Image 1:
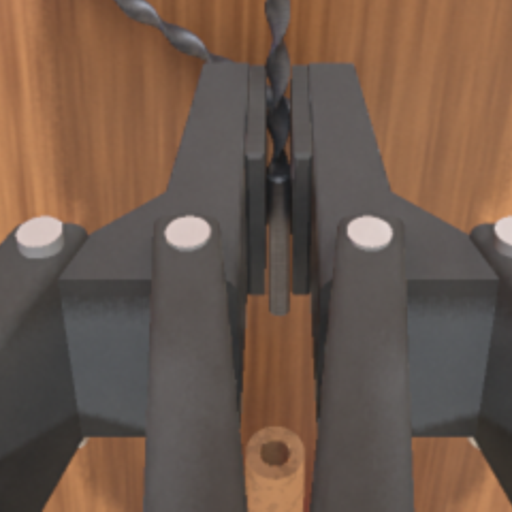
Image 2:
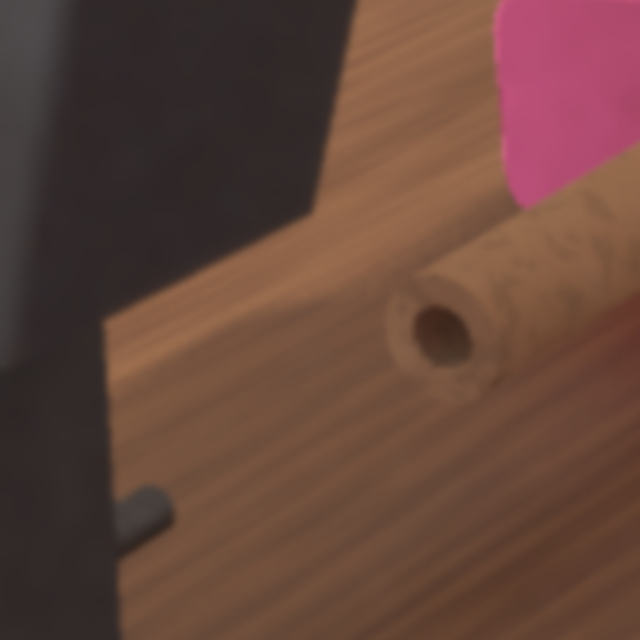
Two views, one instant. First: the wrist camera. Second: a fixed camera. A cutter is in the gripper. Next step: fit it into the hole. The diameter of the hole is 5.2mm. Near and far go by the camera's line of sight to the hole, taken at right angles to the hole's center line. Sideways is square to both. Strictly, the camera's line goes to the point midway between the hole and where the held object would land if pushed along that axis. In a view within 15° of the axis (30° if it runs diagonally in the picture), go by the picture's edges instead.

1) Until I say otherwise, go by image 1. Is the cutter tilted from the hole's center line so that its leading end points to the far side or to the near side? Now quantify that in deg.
0 degrees
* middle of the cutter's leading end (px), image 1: [279, 309]
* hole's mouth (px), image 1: [275, 452]
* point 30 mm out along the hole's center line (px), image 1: [274, 326]
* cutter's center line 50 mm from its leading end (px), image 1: [277, 31]
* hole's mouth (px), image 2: [441, 338]
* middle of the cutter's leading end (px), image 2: [158, 506]
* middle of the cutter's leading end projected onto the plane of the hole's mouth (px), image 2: [433, 336]
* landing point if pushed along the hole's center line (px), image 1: [279, 452]
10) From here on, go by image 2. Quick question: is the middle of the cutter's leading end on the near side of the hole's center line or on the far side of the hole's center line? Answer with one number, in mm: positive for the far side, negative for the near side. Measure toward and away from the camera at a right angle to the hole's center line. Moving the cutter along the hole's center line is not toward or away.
0.6
